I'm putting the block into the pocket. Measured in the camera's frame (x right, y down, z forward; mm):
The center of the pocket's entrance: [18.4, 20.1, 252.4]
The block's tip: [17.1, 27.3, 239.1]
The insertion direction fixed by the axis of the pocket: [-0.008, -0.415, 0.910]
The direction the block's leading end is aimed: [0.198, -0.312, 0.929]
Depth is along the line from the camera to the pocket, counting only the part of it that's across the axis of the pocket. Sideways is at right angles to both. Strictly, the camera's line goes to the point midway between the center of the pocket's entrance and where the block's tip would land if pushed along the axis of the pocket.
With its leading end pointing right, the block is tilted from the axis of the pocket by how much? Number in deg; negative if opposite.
10.8

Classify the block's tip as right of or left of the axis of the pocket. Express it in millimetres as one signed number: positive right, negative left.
-1.5

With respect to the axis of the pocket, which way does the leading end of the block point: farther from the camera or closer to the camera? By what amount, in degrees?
7.8° farther

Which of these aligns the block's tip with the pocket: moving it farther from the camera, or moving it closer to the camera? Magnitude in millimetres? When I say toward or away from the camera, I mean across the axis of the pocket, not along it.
0.9 mm closer
